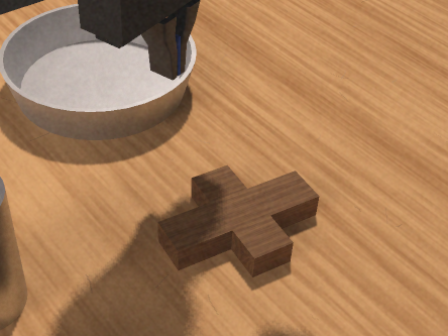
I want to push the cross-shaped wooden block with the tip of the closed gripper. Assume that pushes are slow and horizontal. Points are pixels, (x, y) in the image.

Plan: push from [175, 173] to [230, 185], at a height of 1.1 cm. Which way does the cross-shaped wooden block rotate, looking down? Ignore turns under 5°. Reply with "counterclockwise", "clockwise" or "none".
clockwise
